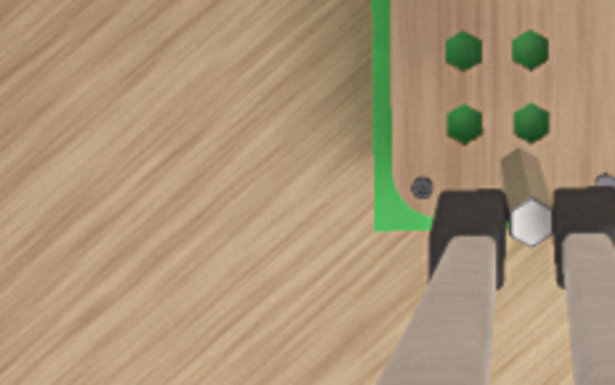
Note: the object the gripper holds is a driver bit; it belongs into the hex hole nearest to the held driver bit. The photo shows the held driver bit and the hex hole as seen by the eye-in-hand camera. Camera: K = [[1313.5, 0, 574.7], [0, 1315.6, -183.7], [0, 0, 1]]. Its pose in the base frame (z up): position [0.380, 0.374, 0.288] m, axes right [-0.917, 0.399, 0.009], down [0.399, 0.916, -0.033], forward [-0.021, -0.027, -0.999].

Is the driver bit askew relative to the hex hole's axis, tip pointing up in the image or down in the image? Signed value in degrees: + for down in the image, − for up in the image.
0
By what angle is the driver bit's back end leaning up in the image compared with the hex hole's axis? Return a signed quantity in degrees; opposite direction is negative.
0
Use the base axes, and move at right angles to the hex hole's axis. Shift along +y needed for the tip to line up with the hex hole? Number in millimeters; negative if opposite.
-0.5
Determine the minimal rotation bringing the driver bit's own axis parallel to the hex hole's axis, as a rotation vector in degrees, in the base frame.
[2, 5, 0]
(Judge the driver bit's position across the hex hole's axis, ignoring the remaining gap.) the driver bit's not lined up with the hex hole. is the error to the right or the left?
to the left
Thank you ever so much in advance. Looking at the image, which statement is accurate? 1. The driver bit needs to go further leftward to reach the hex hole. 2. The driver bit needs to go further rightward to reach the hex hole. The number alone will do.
2
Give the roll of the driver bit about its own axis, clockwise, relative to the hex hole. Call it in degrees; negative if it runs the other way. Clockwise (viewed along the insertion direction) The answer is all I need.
0
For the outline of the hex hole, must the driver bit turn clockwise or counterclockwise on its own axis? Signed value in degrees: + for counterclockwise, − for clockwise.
0
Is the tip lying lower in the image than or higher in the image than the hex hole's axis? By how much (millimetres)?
1.0 mm lower
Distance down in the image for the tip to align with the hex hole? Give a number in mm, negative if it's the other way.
-1.0
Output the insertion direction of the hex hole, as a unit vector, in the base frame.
[0.00, 0.00, -1.00]
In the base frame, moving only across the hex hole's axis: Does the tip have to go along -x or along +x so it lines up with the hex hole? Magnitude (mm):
1.5 mm -x
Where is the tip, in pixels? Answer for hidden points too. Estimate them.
(519, 169)
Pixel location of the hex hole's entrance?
(531, 123)
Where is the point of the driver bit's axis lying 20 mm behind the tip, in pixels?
(526, 202)
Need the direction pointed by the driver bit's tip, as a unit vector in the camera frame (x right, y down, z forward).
[-0.10, 0.03, 0.99]
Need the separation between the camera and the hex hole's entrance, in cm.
24.4 cm
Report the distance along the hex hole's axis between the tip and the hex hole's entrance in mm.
Unclear when looking along the axis: roughly 13 to 39 mm. A side view would help.
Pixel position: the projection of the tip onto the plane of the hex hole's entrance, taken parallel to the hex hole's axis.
(524, 129)
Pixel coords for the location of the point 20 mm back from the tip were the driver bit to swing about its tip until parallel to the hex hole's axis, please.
(514, 202)
